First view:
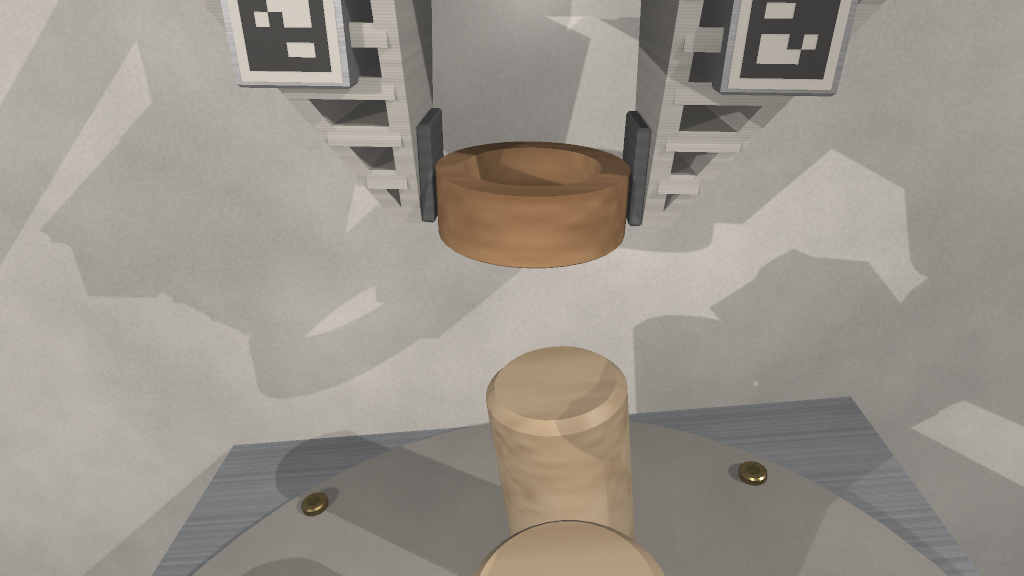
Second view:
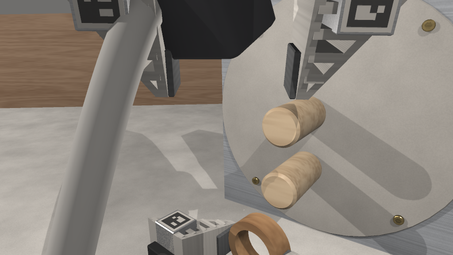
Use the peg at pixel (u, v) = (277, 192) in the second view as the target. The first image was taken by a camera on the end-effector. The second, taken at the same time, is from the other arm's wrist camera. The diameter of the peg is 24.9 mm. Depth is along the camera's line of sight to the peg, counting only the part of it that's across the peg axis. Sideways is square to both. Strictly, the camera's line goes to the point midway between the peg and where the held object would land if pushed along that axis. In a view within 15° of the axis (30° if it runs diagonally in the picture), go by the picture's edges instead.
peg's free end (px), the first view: (554, 380)
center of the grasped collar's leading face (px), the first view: (531, 229)
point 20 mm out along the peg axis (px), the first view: (543, 278)
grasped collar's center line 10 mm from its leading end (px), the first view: (532, 179)
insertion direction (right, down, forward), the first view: [0.12, 0.88, 0.46]
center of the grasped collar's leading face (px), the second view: (265, 240)
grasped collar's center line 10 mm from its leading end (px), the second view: (254, 249)
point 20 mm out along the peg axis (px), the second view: (261, 205)
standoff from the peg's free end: 19.2 mm
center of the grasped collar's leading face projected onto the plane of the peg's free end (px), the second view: (279, 225)
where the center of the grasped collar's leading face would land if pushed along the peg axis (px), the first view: (541, 315)

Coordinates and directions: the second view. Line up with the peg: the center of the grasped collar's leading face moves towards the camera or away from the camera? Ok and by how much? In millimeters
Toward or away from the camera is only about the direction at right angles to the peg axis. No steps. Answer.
17.3 mm towards

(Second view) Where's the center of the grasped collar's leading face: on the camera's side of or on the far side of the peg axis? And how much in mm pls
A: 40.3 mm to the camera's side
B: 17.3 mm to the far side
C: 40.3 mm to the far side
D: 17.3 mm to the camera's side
B

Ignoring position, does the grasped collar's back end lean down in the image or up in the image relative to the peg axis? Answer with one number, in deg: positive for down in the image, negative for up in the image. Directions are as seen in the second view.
-5.7

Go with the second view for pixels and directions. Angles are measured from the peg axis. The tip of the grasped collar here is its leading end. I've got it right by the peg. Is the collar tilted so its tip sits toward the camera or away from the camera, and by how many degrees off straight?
Tip toward the camera, 4.8°

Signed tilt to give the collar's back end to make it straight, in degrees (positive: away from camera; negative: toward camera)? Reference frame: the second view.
-4.8°

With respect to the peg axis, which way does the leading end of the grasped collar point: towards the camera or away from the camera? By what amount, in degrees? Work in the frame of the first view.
0.2 deg towards

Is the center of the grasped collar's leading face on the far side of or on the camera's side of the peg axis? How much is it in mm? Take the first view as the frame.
22.9 mm to the far side
